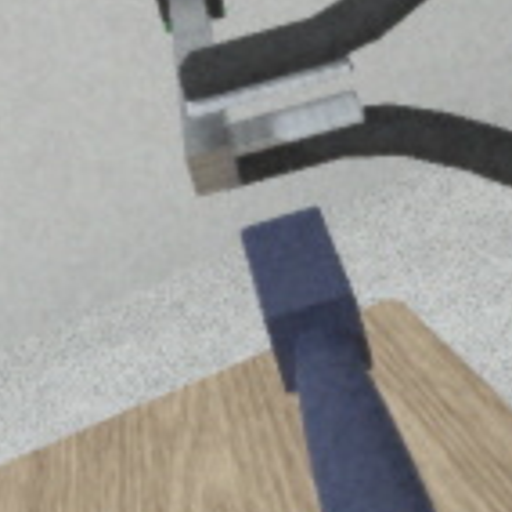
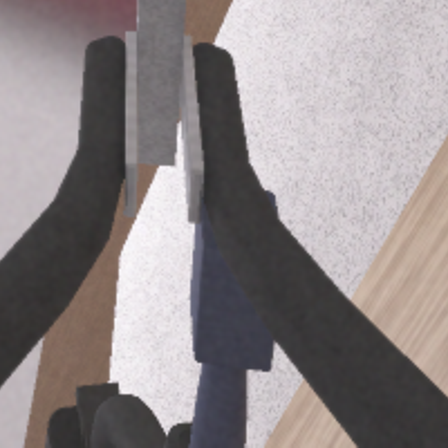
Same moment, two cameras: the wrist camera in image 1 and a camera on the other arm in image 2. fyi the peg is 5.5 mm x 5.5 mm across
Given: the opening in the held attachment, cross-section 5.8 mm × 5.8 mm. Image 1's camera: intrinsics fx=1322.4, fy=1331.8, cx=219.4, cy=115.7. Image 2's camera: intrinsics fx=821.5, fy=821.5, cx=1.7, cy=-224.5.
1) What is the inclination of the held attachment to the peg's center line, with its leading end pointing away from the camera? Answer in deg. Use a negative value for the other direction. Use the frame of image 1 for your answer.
0
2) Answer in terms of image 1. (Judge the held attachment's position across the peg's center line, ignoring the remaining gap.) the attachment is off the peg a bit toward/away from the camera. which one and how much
away, 10.3 mm
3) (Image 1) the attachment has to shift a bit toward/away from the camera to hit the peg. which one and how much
toward, 10.3 mm
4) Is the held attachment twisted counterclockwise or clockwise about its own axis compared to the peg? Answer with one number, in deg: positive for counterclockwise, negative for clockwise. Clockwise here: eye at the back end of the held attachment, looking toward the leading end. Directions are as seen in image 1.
0
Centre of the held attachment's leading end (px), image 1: [288, 250]
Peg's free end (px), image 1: [213, 171]
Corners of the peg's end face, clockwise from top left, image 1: [184, 158], [229, 145], [241, 185], [197, 197]
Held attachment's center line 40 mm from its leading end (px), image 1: [359, 461]
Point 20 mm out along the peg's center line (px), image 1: [225, 256]
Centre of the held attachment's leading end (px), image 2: [240, 216]
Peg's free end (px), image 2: [153, 148]
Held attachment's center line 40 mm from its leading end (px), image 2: [219, 426]
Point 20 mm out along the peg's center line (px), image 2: [148, 251]
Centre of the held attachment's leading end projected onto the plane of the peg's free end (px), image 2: [242, 194]
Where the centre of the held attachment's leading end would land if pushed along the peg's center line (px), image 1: [284, 235]
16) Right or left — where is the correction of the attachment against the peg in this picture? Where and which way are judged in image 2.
Left
